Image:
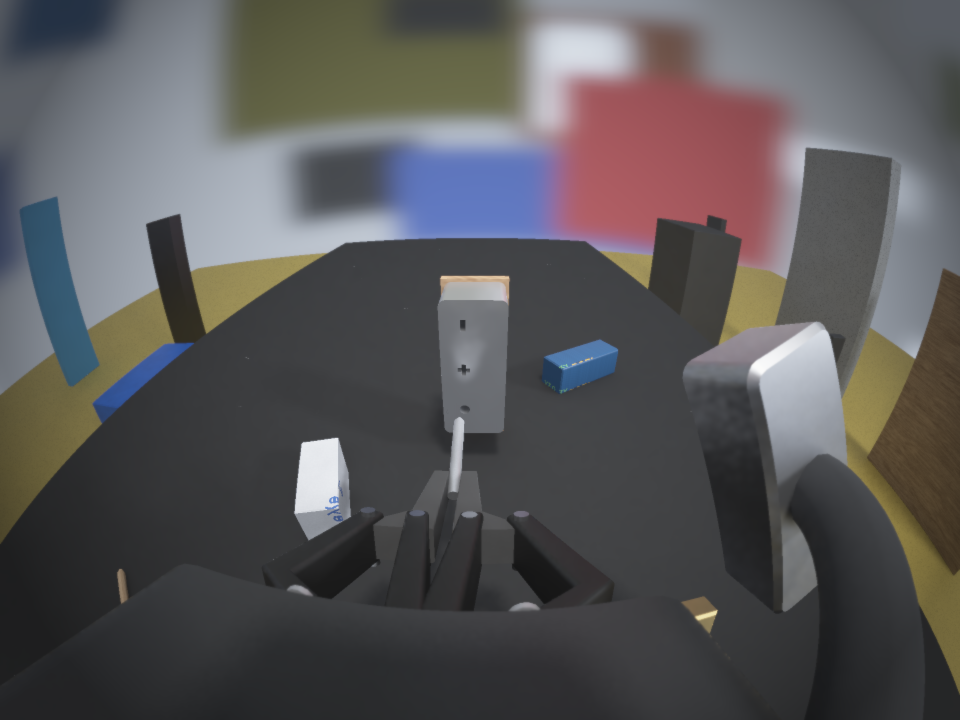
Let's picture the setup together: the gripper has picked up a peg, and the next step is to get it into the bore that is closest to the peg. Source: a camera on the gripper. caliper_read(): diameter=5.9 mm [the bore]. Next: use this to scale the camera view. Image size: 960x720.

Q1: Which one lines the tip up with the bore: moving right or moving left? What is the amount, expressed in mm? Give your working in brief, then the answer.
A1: Tip at (459, 418), bore at (464, 409)
Gap along the axis ≈ 20.4 mm
Pushed straight in, it lands at (461, 396)
Its miss has a component of 4.3 px left
Scale that way ≈ 1.75 px/mm
Offset = 4.3 / 1.75 = 2.5 mm
Answer: right, 2.5 mm
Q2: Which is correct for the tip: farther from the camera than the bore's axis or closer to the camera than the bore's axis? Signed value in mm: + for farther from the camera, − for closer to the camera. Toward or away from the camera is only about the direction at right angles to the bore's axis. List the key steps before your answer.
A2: Tip at (459, 418), bore at (464, 409)
Gap along the axis ≈ 20.4 mm
Pushed straight in, it lands at (461, 396)
Its miss has a component of 12.6 px closer to the camera
Scale that way ≈ 1.43 px/mm
Offset = 12.6 / 1.43 = 8.8 mm
Answer: -8.8
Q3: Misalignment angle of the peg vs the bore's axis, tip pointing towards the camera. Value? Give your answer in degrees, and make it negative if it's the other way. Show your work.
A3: If it were straight, the peg would be seen about 38° from end-on
It's seen about 37° from end-on
Its rear end leans 38 - 37 = 1° closer to the camera, so its tip points farther from the camera
Answer: -1
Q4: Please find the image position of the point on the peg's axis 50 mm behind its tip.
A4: (454, 489)
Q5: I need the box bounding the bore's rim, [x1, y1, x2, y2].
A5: [459, 405, 469, 413]
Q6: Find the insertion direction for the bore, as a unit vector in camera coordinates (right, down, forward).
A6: [0.02, -0.48, 0.88]
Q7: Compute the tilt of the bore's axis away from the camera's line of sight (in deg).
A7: 36 degrees
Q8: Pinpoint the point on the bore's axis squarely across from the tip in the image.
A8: (462, 431)
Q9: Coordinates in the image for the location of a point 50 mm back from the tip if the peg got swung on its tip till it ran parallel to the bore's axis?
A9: (452, 490)
